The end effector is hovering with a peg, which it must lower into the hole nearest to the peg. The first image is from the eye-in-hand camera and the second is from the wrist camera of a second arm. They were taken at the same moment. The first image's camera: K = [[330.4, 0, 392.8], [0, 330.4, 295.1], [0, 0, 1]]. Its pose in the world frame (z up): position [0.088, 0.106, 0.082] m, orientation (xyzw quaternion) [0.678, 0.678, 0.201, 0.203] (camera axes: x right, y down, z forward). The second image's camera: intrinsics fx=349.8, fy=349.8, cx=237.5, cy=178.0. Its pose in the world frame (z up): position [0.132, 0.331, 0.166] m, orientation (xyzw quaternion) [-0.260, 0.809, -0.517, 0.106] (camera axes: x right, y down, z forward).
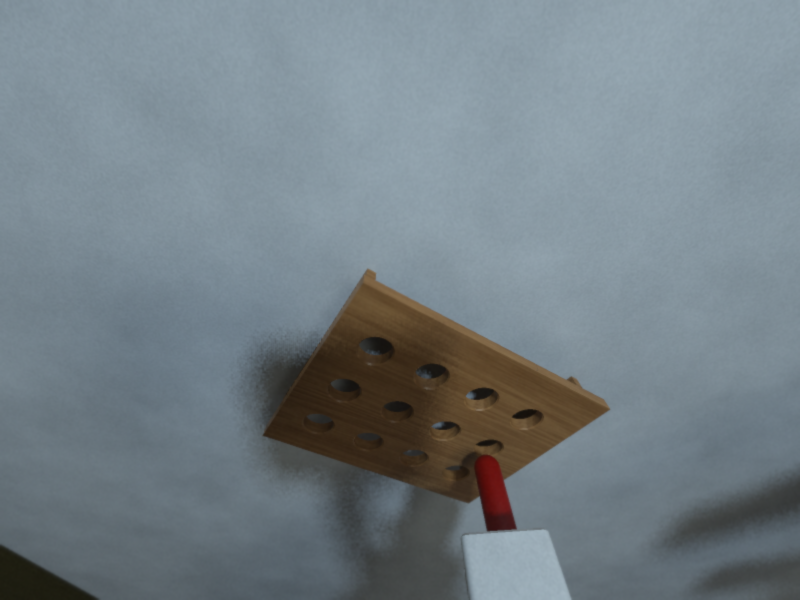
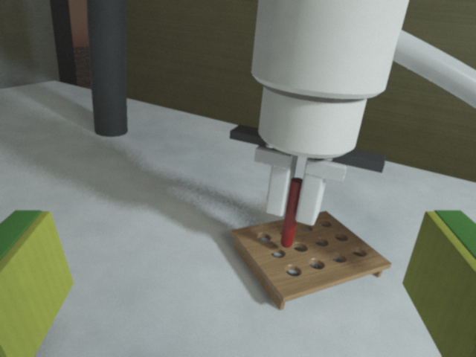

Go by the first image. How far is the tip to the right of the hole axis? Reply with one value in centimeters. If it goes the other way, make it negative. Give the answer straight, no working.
-0.2
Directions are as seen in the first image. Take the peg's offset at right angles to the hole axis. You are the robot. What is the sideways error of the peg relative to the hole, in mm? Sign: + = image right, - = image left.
-2 mm
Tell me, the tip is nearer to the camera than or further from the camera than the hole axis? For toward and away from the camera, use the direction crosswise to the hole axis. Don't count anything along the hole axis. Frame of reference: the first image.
Nearer
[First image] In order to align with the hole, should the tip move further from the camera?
Yes
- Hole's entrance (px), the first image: [488, 448]
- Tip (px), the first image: [484, 456]
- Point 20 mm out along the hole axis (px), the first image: [503, 508]
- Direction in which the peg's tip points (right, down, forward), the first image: [0.00, -0.56, 0.83]
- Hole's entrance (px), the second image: [277, 252]
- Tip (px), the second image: [285, 246]
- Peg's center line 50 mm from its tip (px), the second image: [297, 183]
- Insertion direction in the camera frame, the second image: [-0.10, 0.89, 0.44]
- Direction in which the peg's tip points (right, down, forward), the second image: [-0.09, 0.89, 0.44]
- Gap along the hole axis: 0.5 cm
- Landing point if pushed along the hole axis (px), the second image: [284, 252]
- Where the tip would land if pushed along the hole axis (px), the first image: [480, 442]
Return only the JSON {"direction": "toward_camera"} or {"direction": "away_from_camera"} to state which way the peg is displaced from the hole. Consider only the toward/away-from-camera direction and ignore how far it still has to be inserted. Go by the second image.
{"direction": "away_from_camera"}
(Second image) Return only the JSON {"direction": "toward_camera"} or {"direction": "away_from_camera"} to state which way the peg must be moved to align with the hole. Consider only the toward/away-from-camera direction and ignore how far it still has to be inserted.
{"direction": "toward_camera"}
